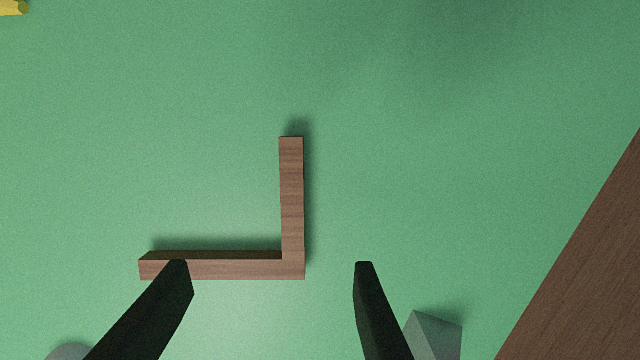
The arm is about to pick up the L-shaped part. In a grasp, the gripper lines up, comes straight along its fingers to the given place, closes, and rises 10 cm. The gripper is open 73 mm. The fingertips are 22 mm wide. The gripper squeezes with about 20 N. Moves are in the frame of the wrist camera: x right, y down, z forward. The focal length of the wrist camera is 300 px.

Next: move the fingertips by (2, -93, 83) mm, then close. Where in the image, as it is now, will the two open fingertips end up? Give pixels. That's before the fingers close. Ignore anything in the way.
(243, 112) and (343, 113)

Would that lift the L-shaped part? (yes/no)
no

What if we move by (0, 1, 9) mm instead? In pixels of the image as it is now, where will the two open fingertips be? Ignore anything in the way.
(198, 273) and (351, 274)
